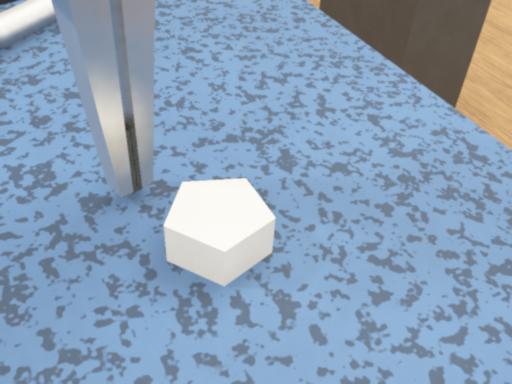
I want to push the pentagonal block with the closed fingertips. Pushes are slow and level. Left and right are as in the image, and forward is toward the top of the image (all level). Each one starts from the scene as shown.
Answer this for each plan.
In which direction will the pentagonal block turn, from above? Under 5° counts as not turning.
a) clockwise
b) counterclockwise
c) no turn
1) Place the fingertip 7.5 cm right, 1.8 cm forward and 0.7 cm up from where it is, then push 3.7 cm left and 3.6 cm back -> b
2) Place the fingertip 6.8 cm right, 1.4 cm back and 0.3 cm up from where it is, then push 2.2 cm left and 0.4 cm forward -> b
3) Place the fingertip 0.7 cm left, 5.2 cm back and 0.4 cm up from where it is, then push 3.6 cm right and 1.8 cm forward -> c
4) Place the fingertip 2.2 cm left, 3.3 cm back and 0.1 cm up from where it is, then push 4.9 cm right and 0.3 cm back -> b
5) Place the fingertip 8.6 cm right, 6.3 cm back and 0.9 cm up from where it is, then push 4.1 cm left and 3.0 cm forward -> c
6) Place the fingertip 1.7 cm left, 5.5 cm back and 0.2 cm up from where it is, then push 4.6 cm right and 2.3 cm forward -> c
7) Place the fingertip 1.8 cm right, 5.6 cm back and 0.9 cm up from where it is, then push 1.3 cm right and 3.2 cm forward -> a
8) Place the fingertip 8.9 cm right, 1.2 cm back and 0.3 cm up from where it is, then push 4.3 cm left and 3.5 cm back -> a
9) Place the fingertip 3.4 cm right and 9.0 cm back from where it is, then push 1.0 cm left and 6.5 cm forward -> a
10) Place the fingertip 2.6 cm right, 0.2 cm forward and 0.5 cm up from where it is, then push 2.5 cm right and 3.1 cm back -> a
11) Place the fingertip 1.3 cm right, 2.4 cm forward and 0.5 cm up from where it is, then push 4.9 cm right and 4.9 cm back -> a
